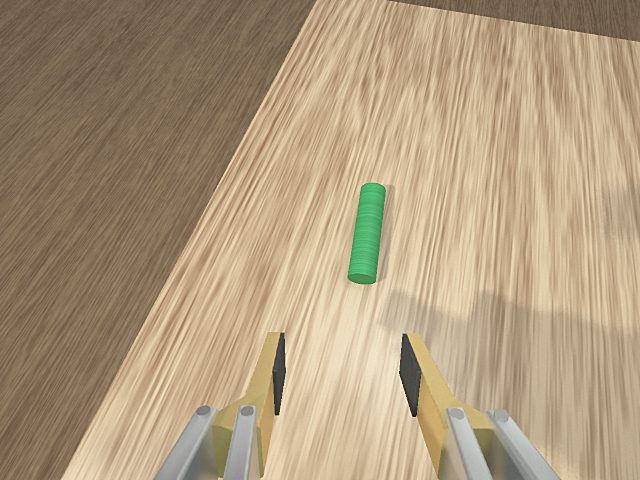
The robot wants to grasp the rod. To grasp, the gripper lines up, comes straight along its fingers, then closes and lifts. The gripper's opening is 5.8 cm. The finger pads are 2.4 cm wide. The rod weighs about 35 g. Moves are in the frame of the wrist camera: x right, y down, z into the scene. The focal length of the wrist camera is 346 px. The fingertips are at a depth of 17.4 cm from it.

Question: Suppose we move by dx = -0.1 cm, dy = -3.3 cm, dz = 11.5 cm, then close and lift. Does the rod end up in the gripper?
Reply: No.
